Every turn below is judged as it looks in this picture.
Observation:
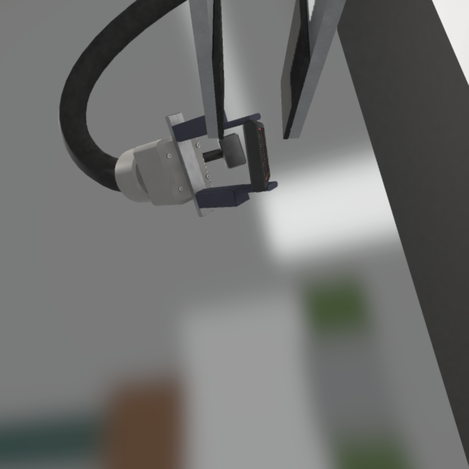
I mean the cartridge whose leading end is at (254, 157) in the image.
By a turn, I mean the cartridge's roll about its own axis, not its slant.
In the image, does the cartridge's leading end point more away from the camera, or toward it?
Toward

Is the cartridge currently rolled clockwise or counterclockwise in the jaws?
Clockwise

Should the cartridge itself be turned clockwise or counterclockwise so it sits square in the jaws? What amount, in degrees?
6.7° counterclockwise
